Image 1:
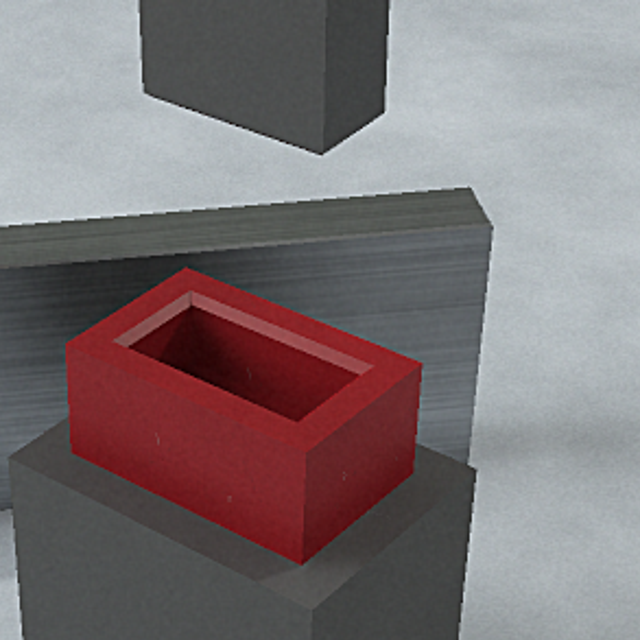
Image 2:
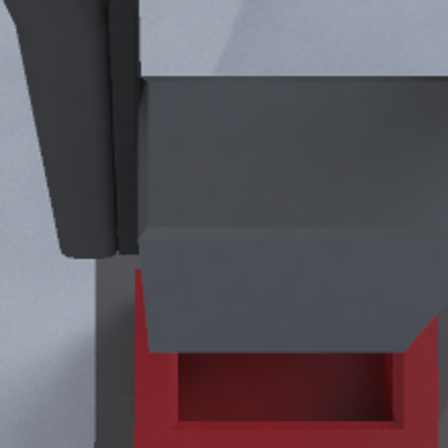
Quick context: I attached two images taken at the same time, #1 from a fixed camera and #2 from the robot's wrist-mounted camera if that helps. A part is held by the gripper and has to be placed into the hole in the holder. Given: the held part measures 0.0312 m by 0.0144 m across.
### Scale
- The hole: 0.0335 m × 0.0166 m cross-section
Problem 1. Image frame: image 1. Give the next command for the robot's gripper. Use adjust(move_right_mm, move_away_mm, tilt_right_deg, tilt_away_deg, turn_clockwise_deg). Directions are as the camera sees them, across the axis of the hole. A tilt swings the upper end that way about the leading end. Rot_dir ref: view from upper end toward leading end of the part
adjust(-2.4, 4.9, 1, 2, 0)
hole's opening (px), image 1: (241, 353)
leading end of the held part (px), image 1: (262, 107)
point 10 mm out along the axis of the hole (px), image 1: (242, 298)
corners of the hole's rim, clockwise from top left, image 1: (125, 340), (191, 297), (361, 367), (296, 415)
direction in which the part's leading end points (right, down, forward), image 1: [0.05, 0.77, 0.64]
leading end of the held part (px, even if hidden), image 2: (275, 295)
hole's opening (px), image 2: (286, 366)
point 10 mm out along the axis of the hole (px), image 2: (292, 356)
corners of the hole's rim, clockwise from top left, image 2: (178, 312), (394, 313), (394, 420), (178, 419)
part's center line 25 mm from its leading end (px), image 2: (292, 241)
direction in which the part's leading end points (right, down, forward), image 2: [0.00, 0.08, 1.00]
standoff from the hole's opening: 43.7 mm
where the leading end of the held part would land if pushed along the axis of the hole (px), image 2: (254, 350)
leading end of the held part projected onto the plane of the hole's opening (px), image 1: (256, 371)
